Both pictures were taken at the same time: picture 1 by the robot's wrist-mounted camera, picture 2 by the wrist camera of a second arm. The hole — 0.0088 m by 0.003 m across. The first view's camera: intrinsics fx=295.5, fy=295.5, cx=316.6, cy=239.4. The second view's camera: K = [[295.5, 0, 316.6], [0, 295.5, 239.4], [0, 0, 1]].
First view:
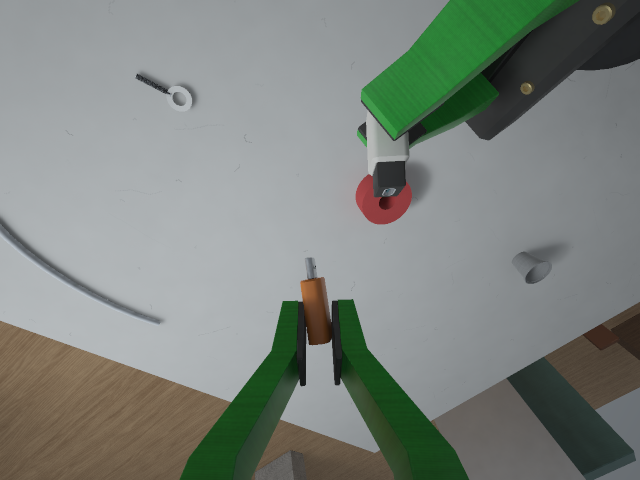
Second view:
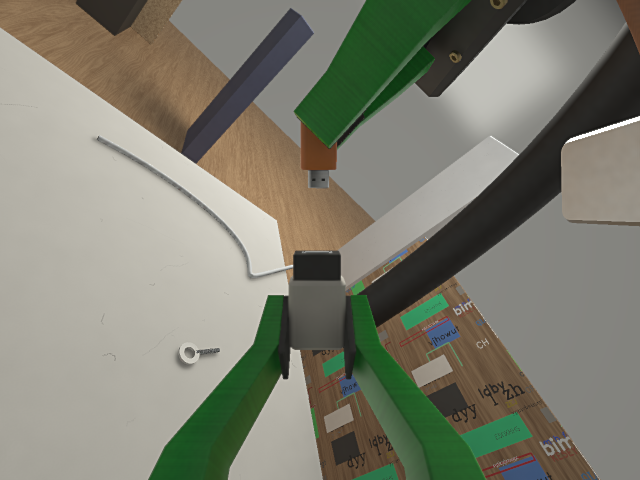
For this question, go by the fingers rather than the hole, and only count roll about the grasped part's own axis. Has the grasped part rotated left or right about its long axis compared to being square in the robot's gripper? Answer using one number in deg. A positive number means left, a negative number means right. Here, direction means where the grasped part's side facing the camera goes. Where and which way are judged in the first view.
8
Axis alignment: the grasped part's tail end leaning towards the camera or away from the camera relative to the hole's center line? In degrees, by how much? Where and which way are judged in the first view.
0°
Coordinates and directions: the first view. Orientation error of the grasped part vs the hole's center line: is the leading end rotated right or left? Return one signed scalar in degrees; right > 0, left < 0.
-7
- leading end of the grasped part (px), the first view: [309, 257]
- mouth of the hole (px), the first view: [388, 192]
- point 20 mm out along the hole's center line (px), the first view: [391, 251]
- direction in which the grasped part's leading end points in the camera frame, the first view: [-0.15, -0.98, 0.11]
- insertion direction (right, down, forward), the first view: [-0.03, -1.00, 0.09]
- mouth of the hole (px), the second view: [317, 252]
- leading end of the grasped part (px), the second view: [318, 188]
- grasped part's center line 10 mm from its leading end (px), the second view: [318, 162]
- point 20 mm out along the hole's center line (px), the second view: [317, 187]
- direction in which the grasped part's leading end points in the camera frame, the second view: [-0.01, 0.97, 0.24]
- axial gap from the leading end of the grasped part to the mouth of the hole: 21 mm
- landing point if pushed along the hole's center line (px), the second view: [318, 241]
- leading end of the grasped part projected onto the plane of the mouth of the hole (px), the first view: [308, 195]
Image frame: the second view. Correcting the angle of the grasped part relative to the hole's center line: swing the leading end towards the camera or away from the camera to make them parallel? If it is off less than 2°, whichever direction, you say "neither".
towards
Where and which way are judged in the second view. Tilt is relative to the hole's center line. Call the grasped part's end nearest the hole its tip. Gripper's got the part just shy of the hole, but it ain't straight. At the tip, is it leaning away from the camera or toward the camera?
Away
